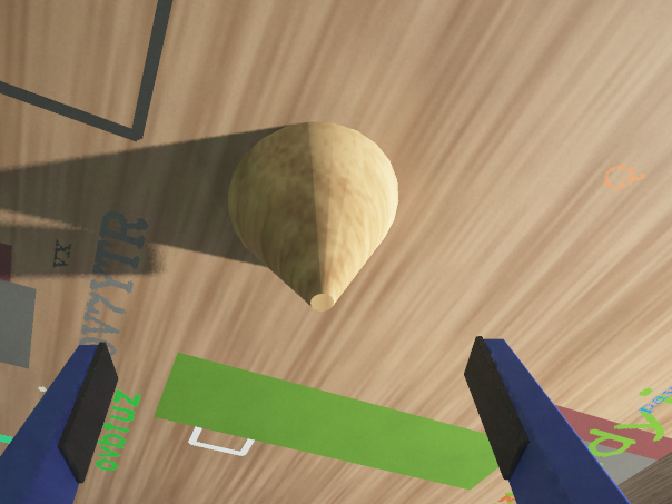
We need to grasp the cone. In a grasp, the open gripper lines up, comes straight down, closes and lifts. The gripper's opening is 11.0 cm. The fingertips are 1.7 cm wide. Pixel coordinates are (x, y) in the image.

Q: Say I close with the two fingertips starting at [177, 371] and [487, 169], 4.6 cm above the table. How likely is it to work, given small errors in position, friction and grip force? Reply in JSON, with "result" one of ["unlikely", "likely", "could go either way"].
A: {"result": "could go either way"}
